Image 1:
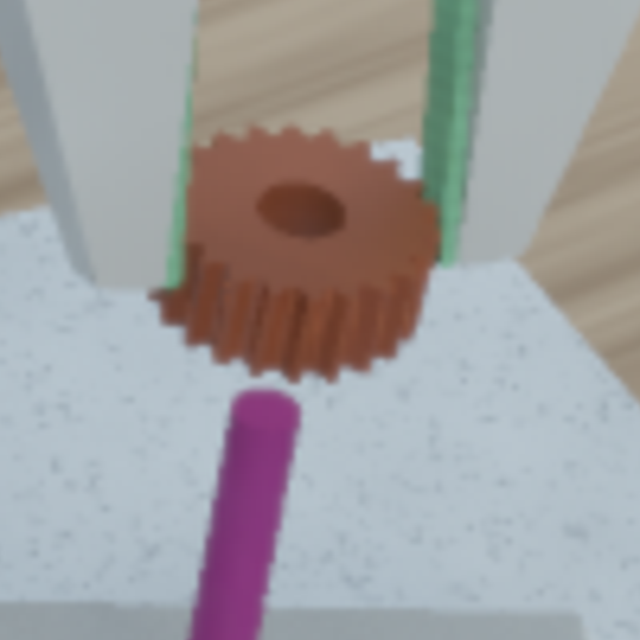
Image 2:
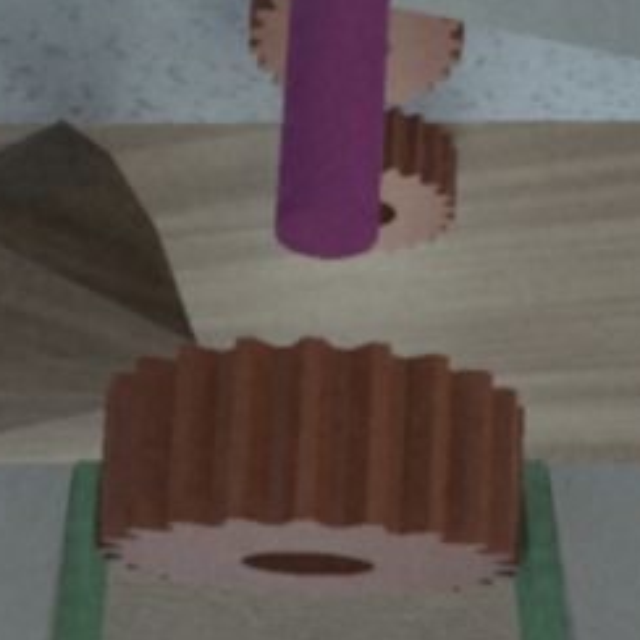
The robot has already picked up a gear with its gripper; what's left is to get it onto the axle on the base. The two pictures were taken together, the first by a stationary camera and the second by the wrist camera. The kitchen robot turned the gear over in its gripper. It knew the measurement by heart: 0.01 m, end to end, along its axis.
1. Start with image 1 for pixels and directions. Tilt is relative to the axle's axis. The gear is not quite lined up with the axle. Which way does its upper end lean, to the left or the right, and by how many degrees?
To the right, 2.2°

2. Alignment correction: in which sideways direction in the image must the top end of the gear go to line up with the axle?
Left

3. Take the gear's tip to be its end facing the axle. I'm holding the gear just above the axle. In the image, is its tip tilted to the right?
No

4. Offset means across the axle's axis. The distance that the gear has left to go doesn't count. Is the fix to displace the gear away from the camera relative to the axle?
No

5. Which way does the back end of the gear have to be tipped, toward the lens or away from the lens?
Away from the lens
